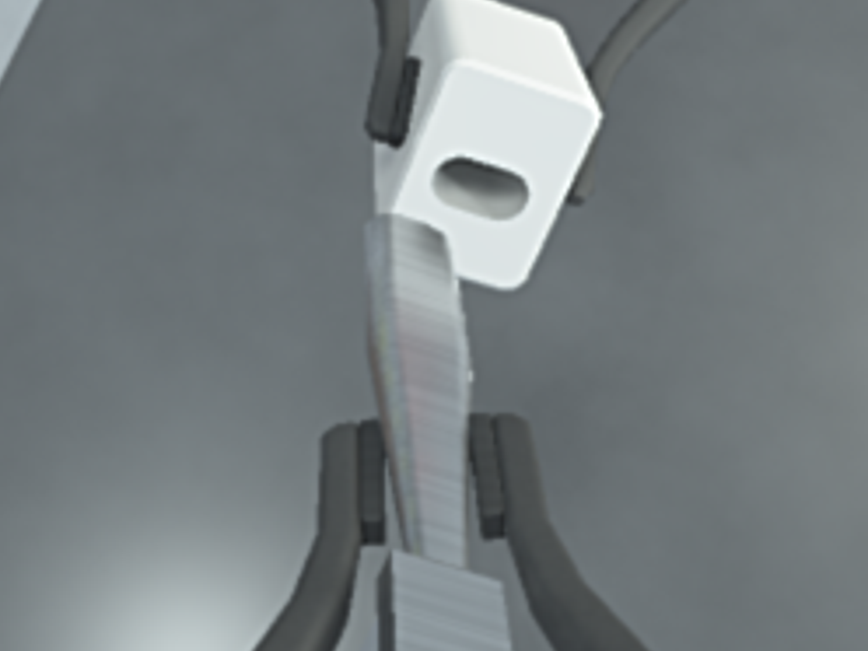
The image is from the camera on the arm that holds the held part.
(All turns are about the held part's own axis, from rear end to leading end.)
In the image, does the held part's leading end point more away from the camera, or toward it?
away
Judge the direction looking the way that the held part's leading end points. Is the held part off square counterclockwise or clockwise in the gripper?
clockwise
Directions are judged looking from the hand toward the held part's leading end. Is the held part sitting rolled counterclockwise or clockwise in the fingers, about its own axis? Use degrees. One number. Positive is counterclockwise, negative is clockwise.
-25
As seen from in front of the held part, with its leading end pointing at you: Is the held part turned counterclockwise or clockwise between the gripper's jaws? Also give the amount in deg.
counterclockwise, 25°
